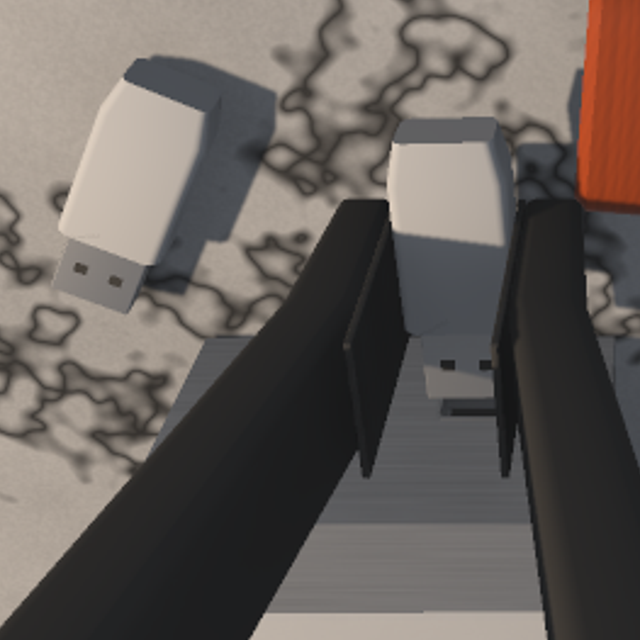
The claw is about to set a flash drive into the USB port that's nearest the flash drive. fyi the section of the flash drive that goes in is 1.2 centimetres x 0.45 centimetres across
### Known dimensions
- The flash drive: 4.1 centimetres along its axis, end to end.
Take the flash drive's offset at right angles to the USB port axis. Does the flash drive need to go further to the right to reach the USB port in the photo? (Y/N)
Y
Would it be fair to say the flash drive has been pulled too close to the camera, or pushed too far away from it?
pulled
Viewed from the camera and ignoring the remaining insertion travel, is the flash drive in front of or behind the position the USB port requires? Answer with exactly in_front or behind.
in_front
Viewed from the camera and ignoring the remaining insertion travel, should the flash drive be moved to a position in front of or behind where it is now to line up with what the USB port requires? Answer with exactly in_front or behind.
behind
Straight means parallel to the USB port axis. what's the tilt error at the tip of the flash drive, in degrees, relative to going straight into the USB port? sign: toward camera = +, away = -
+3°
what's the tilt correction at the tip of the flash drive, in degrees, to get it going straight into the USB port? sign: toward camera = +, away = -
-3°
